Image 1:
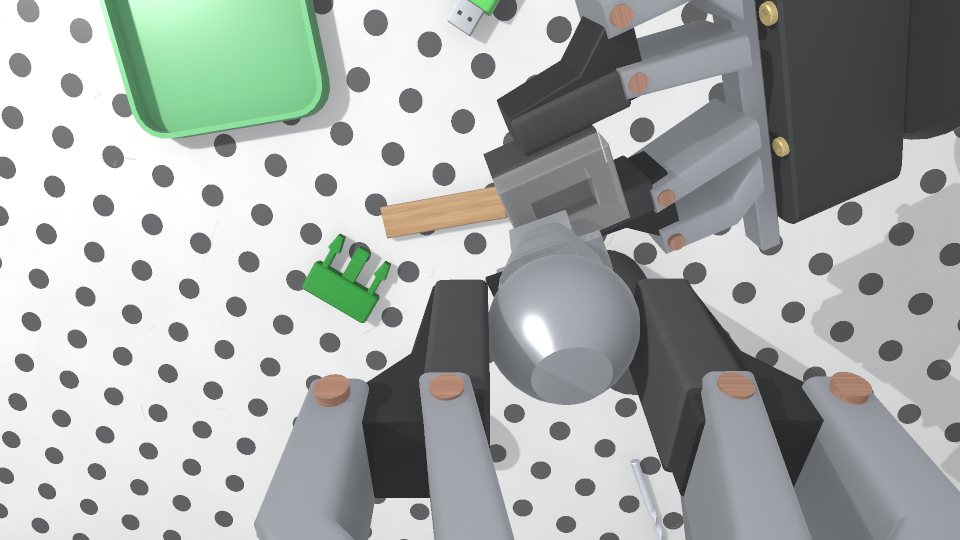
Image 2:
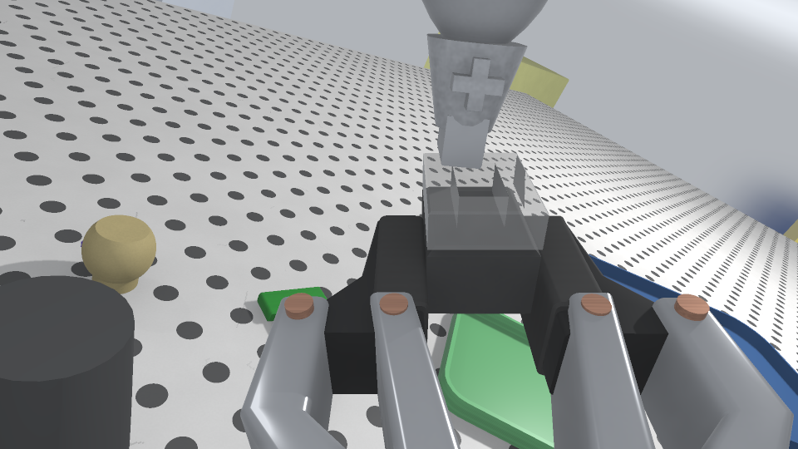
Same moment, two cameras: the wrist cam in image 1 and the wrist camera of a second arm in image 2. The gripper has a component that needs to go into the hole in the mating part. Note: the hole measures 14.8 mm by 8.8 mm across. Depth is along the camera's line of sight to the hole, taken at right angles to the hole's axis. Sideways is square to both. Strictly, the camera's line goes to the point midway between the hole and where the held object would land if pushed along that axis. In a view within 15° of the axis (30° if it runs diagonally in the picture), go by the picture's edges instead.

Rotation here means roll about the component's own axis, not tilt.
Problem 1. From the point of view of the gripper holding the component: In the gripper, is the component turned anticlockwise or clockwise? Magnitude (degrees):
anticlockwise, 22°
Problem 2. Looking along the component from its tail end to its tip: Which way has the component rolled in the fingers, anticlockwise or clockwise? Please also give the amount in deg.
anticlockwise, 22°
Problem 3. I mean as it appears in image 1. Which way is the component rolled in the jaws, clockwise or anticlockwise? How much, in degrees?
anticlockwise, 22°
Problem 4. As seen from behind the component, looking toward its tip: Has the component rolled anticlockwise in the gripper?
yes
